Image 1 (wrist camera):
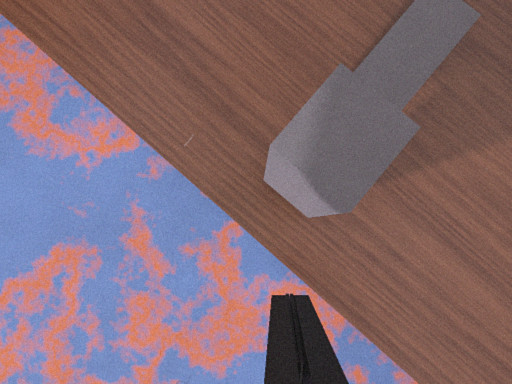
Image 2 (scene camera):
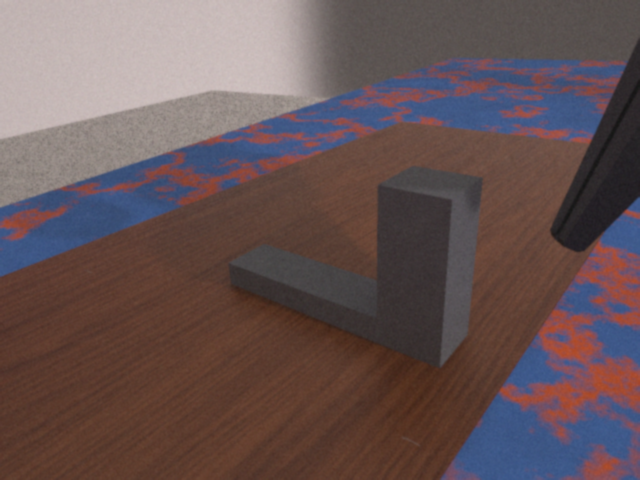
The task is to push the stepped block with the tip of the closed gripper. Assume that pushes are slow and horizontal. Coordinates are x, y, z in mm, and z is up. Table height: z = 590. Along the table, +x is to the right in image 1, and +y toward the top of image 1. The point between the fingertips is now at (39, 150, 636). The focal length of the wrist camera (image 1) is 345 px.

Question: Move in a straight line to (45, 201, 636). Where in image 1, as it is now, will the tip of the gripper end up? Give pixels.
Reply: (306, 132)

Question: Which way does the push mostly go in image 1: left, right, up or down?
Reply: up

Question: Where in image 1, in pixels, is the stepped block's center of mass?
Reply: (348, 126)

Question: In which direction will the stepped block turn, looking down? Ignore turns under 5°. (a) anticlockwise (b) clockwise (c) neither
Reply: b
